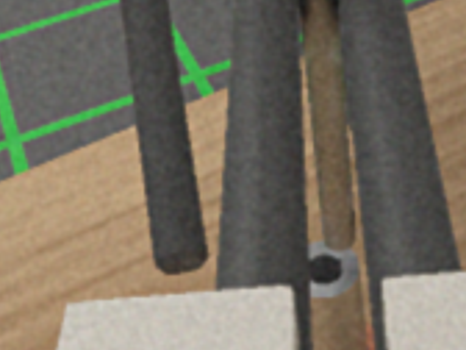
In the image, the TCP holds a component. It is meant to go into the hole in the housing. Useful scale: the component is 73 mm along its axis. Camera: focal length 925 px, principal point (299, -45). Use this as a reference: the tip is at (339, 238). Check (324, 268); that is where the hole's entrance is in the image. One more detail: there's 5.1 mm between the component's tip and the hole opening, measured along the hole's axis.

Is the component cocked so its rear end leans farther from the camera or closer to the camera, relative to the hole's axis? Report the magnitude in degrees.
Closer, 0.1°
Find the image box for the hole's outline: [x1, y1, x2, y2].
[305, 253, 342, 283]
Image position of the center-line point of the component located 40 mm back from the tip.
(322, 49)
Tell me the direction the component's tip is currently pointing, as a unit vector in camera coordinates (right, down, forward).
[0.09, 0.85, 0.52]
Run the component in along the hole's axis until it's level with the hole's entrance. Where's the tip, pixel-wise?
(342, 258)
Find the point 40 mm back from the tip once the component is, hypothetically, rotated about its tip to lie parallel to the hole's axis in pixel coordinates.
(316, 49)
